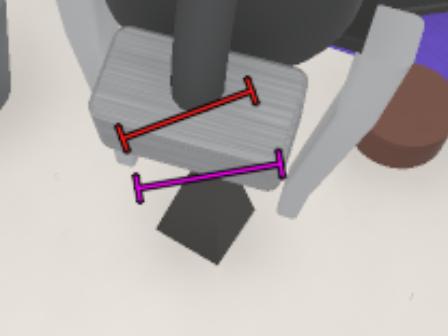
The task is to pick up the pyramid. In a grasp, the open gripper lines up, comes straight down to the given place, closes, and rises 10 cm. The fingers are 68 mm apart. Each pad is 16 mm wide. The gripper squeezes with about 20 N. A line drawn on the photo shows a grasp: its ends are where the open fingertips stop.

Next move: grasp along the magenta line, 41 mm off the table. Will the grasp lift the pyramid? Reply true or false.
true
